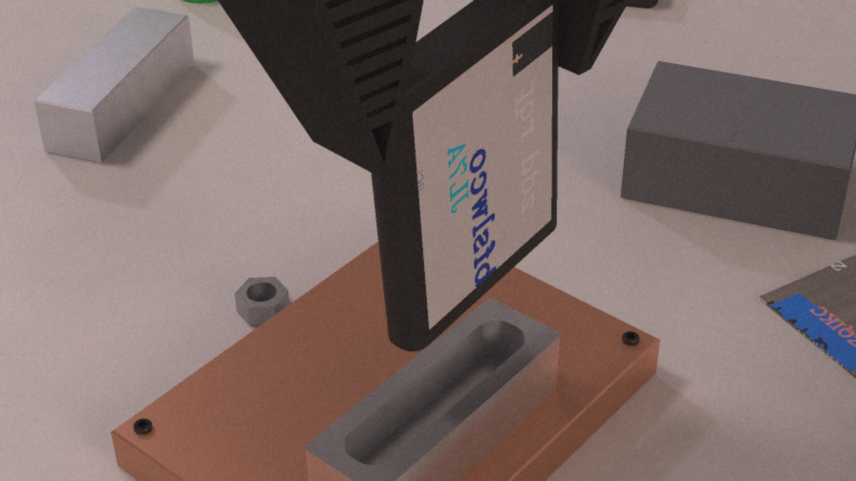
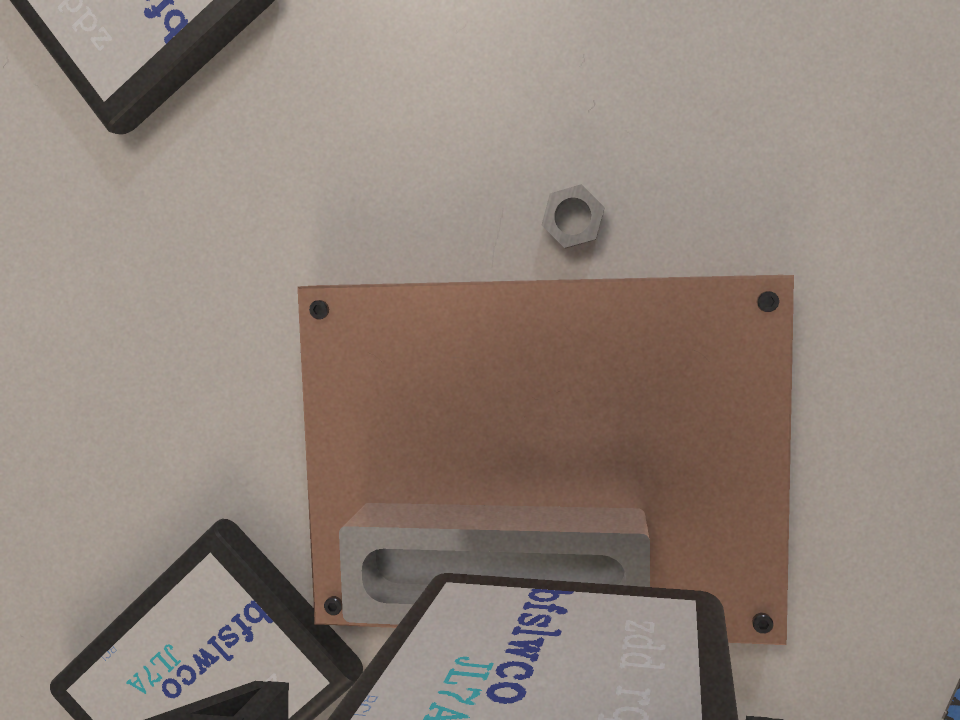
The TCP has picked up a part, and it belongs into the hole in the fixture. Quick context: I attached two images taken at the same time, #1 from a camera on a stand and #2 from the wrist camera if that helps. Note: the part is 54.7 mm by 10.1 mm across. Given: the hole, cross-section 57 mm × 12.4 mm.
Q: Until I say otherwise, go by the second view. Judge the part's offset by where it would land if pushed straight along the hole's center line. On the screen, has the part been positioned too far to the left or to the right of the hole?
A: It has been positioned too far to the right.

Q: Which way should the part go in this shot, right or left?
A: It should go left.

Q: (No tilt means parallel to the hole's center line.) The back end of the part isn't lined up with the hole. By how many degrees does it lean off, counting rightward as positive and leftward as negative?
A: -5.0°

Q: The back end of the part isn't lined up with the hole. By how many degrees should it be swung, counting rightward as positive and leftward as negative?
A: +5.0°

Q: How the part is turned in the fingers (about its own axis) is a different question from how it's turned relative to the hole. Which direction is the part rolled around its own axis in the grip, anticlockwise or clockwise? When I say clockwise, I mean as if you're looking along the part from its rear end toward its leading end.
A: anticlockwise

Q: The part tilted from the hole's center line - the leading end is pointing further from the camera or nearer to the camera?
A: nearer

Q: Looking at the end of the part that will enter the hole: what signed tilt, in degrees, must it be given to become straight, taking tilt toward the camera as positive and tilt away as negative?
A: -2.0°

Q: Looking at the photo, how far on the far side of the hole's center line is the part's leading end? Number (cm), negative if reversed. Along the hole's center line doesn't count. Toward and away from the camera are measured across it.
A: -0.72
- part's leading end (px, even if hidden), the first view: (475, 279)
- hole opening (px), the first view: (438, 388)
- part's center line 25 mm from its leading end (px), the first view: (472, 196)
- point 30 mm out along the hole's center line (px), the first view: (437, 287)
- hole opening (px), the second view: (490, 579)
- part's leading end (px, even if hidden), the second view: (570, 606)
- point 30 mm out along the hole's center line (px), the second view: (467, 645)
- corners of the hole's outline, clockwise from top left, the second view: (361, 548), (625, 555), (626, 612), (363, 602)
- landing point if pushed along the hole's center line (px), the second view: (573, 567)
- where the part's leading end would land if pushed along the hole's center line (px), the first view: (474, 342)
